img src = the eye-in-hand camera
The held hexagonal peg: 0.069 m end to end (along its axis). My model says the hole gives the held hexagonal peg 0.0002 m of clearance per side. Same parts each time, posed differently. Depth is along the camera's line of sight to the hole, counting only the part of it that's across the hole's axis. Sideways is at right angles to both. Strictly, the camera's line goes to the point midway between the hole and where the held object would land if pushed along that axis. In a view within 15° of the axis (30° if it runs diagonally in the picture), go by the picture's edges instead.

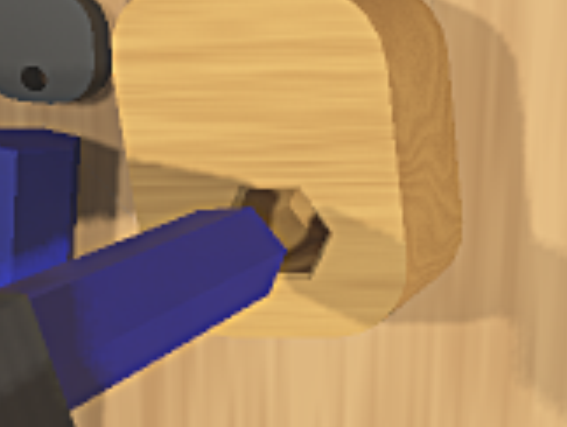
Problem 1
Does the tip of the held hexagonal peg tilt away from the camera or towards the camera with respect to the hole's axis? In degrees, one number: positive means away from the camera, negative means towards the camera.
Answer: 0
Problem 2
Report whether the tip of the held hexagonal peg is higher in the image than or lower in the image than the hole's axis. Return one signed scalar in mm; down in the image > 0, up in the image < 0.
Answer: 0
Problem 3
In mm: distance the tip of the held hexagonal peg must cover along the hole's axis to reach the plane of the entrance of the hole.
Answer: 9 mm

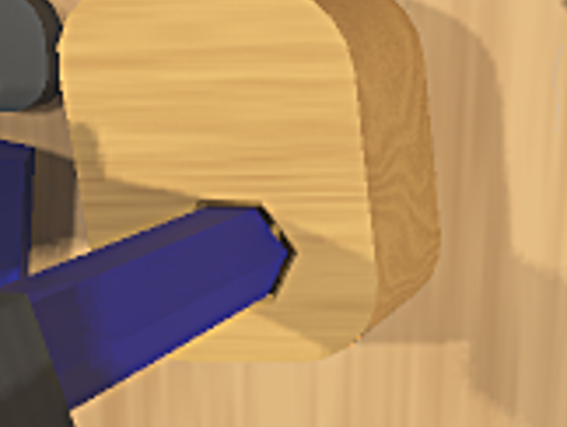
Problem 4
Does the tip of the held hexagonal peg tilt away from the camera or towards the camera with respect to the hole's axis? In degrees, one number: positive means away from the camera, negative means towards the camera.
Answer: 0
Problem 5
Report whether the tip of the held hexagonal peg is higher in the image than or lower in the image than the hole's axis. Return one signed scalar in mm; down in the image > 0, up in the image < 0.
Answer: 0
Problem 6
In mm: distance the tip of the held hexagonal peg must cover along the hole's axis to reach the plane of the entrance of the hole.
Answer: 0 mm

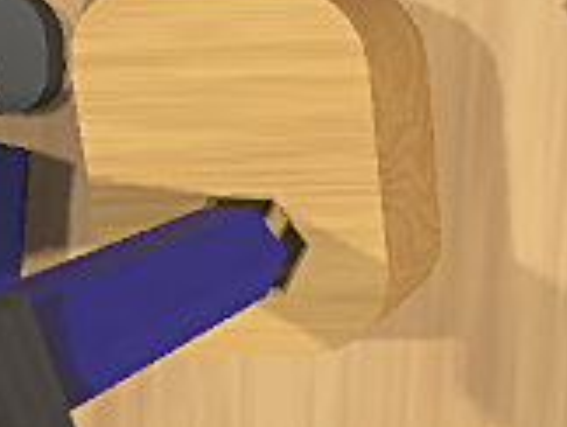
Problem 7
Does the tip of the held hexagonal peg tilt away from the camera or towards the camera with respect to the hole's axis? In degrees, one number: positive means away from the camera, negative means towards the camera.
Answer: -3
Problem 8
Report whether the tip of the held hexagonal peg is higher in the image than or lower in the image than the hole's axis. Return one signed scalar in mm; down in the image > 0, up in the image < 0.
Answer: 0
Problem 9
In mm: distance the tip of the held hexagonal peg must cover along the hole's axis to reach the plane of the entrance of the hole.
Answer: 3 mm

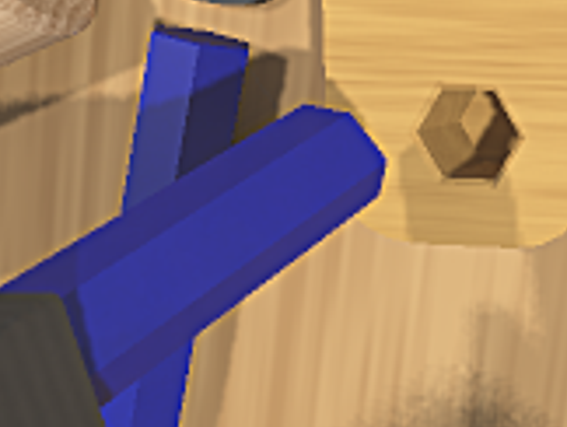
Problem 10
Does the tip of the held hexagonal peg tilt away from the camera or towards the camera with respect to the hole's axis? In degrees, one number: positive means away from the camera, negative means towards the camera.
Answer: -28
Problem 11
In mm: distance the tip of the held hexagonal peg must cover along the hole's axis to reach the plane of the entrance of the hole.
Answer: 15 mm

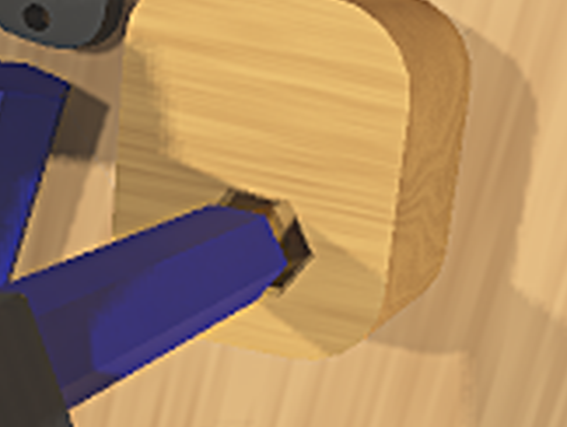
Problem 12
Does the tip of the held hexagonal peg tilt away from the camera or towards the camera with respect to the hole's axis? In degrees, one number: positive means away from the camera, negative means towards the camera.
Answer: 1
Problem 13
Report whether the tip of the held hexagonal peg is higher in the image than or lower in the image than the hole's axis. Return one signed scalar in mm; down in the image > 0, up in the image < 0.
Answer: 0
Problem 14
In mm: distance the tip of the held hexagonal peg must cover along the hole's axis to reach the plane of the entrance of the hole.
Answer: 4 mm

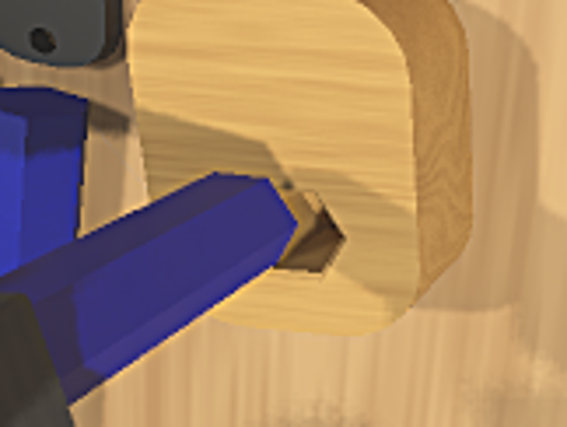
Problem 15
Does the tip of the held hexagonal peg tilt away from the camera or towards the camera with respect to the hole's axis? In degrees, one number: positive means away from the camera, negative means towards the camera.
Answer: -2
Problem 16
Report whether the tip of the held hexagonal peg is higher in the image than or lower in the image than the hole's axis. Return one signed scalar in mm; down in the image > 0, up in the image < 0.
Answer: -5
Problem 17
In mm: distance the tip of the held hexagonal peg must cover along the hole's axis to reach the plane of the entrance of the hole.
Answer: 9 mm
